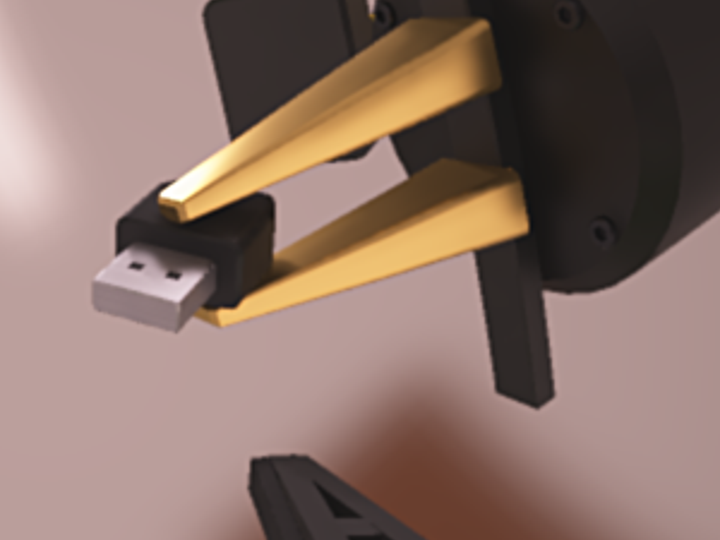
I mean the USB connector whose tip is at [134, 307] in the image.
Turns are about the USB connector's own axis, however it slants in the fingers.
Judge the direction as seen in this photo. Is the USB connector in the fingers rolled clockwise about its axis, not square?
yes

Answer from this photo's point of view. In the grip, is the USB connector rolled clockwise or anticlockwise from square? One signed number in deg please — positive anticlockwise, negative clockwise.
-20

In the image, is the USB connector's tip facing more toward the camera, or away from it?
toward

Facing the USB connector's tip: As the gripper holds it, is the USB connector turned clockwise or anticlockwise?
clockwise

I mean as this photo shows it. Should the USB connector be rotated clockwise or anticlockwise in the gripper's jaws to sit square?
anticlockwise
